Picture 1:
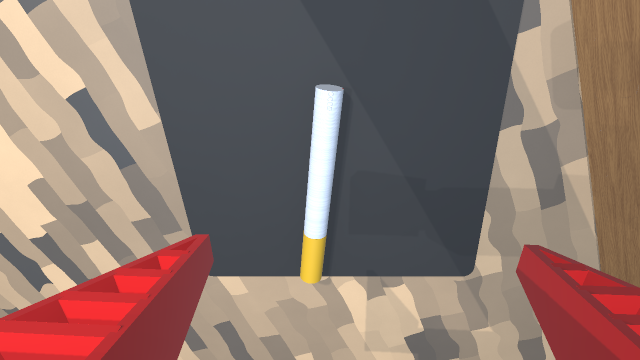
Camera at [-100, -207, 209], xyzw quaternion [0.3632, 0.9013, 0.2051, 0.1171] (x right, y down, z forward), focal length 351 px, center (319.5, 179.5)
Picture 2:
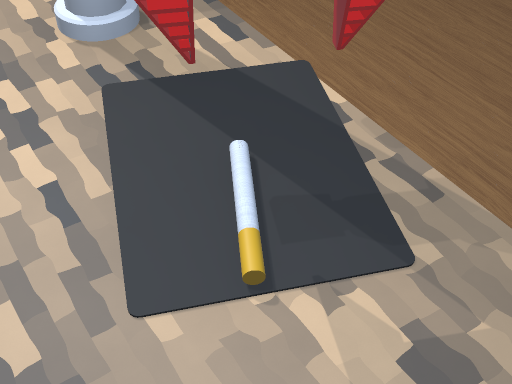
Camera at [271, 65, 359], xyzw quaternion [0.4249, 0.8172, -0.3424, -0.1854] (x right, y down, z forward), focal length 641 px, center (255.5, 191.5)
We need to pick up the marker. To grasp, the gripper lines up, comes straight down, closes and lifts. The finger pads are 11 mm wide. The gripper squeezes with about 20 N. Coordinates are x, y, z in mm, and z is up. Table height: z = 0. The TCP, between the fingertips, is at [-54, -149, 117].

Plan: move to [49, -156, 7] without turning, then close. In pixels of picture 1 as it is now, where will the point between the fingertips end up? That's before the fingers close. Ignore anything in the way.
[237, 226]

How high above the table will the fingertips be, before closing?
7 mm

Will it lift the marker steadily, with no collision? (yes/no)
no

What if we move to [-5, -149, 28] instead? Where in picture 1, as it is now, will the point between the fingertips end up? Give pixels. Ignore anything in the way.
[294, 202]

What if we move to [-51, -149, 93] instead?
[352, 218]
